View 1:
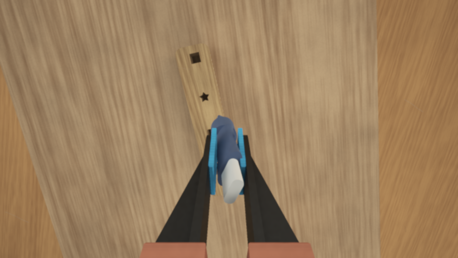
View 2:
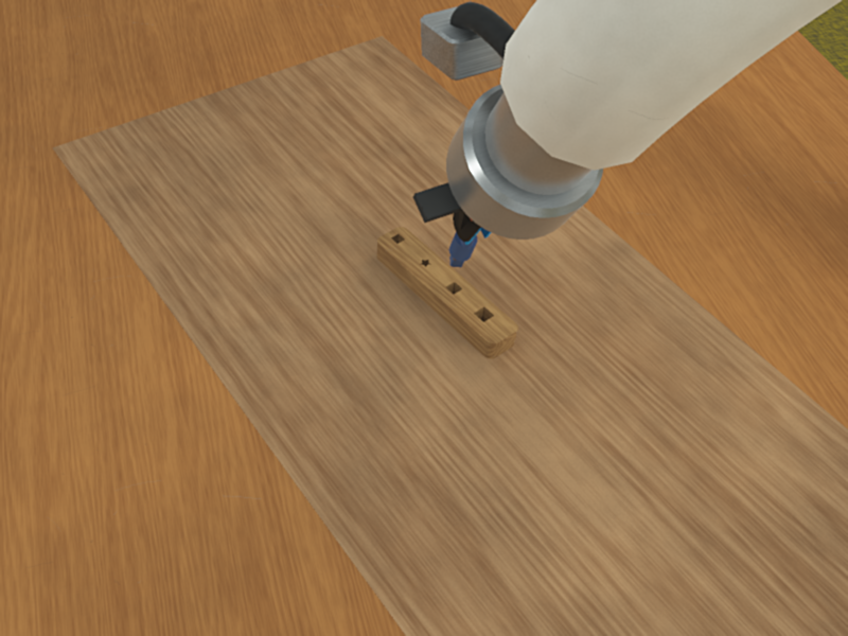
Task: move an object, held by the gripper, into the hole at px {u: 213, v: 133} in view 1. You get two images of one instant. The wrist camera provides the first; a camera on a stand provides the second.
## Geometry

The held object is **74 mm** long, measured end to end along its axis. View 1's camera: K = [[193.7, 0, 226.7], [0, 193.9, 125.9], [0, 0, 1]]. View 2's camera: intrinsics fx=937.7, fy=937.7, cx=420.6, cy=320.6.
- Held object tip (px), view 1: (221, 121)
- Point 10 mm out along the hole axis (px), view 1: (212, 136)
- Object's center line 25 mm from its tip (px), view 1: (223, 135)
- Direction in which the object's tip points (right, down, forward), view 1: [-0.09, -0.36, 0.93]
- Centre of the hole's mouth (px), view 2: (454, 288)
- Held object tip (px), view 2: (455, 262)
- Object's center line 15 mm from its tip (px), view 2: (461, 248)
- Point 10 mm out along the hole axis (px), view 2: (455, 277)
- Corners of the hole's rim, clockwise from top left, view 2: (445, 287), (454, 281), (462, 289), (453, 294)
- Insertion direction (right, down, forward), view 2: [-0.07, 0.66, 0.75]
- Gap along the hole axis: 11.0 mm
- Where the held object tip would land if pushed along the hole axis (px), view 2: (454, 274)
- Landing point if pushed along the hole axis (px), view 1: (221, 119)

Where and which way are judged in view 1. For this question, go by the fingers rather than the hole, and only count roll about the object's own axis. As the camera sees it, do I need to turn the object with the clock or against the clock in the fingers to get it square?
against

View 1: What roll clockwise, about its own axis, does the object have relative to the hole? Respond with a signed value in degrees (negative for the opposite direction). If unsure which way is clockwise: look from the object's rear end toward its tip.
36

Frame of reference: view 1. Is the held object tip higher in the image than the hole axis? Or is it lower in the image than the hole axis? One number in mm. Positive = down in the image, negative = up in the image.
-11.1

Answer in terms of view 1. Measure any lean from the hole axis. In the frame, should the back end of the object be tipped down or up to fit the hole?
up

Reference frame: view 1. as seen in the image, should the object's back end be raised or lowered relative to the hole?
it should be raised.
